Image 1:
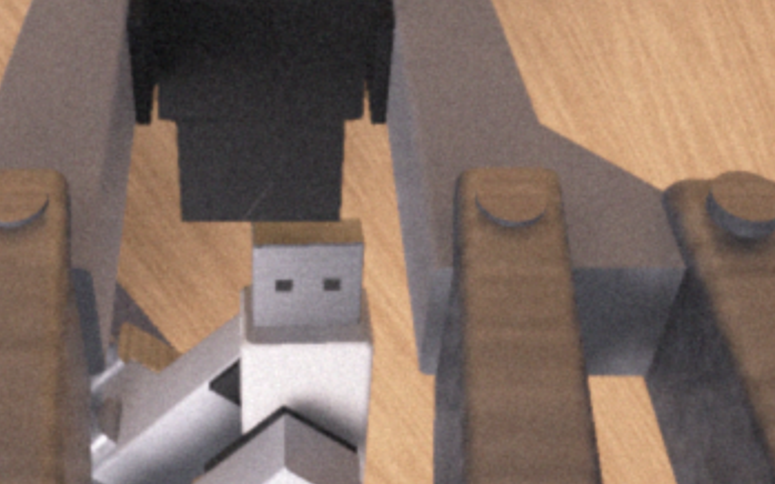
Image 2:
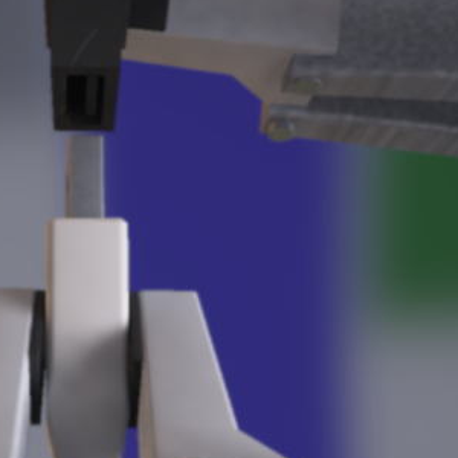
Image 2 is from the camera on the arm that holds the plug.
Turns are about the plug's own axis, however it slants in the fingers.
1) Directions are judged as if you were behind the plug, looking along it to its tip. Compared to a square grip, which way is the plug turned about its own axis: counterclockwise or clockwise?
Clockwise

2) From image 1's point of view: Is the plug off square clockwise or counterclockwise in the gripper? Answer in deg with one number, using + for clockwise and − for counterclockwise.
-2
